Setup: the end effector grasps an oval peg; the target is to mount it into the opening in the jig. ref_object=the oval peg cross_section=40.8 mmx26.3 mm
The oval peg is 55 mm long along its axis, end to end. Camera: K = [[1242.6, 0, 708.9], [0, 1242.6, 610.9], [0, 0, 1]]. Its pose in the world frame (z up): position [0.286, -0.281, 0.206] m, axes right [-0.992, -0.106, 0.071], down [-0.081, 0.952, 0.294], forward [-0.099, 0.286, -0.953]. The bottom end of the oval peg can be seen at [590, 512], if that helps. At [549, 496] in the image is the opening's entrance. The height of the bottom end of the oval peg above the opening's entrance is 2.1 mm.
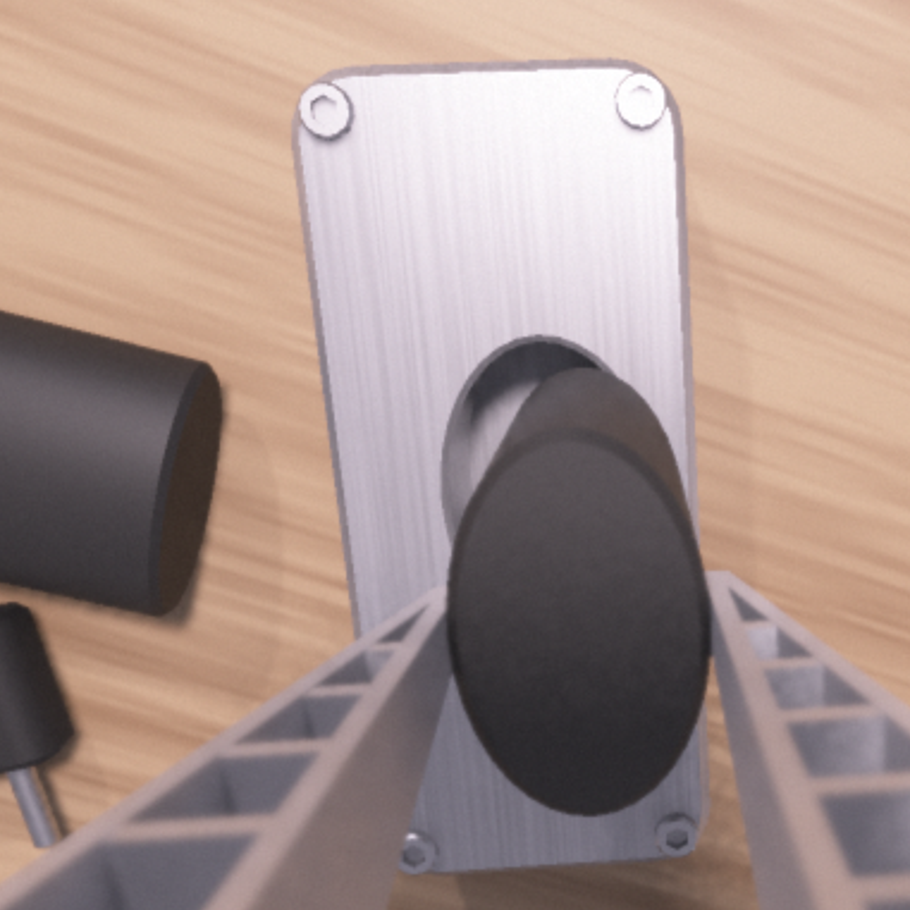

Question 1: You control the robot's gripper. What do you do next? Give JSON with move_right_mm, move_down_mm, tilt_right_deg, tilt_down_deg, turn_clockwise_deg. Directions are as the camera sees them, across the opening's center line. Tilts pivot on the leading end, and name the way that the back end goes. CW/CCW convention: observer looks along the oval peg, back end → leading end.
{"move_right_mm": -5.8, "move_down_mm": -2.0, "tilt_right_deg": 0, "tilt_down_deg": 0, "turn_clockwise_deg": 0}

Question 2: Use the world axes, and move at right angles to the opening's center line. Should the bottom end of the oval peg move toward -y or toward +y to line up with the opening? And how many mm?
-y, 1 mm

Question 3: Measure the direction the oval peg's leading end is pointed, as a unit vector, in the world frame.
[0.00, 0.00, -1.00]

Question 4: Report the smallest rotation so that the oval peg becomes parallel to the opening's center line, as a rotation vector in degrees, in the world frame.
[0, 0, 0]

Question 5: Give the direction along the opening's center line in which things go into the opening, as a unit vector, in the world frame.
[0.00, 0.00, -1.00]
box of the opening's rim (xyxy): [447, 343, 650, 638]
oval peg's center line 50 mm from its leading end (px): [581, 619]
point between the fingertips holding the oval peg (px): [583, 599]
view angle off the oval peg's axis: 13°
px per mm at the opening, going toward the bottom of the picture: 6.9
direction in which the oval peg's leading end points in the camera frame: [-0.07, -0.29, 0.95]
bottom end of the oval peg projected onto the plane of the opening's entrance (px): [591, 509]
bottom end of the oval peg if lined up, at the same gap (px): [548, 499]
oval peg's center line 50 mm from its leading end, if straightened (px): [581, 619]
